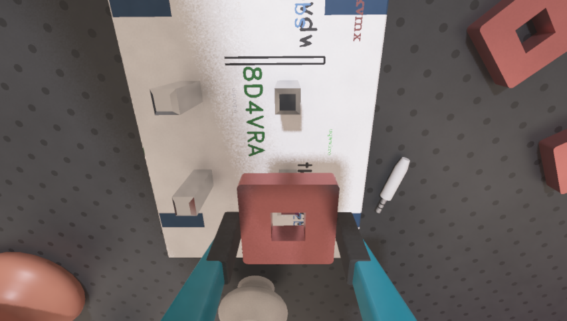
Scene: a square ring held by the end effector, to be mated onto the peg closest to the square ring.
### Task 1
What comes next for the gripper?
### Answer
It's lined up and straight, so slide it straight on.
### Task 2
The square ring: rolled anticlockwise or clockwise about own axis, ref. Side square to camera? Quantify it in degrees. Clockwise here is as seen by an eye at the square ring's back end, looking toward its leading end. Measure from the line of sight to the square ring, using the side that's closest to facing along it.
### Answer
0°
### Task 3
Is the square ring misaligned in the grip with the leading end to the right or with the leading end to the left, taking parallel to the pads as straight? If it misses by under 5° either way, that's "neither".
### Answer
neither
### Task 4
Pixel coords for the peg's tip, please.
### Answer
[287, 208]
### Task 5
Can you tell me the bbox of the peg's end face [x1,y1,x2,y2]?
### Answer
[280, 202, 294, 214]
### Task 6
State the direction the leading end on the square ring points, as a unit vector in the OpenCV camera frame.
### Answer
[0.01, -0.38, 0.92]
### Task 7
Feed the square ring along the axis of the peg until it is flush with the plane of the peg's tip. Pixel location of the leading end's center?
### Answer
[288, 210]
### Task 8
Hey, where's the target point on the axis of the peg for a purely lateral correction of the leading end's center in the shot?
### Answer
[287, 211]
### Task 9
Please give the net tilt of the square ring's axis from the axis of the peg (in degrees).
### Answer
0
